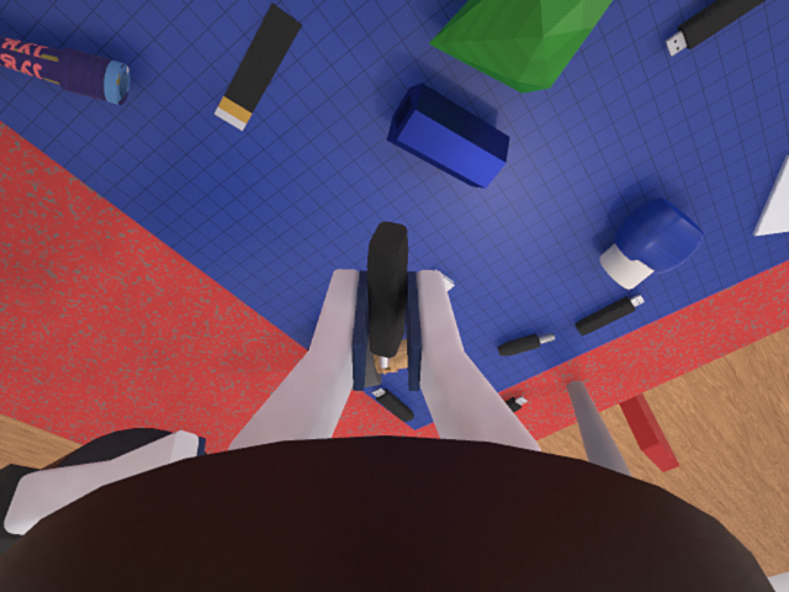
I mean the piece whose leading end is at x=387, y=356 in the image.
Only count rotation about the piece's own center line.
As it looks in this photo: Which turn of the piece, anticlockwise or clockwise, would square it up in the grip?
anticlockwise
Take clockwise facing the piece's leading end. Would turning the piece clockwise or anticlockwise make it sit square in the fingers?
clockwise
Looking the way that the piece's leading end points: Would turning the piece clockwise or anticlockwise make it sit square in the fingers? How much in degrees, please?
17.1° anticlockwise
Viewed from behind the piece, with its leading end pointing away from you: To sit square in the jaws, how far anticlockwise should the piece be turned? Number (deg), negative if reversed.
17.1
